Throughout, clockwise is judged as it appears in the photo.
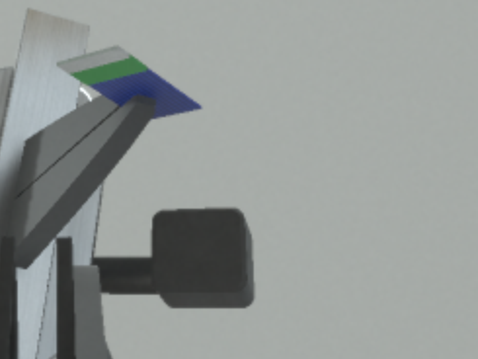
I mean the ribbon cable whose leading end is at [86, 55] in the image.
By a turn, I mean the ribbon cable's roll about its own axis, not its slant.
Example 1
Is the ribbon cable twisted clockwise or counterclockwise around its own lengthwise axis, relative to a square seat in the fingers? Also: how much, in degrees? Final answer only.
counterclockwise, 3 deg
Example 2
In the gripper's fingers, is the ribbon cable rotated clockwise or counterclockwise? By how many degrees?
counterclockwise, 3 deg
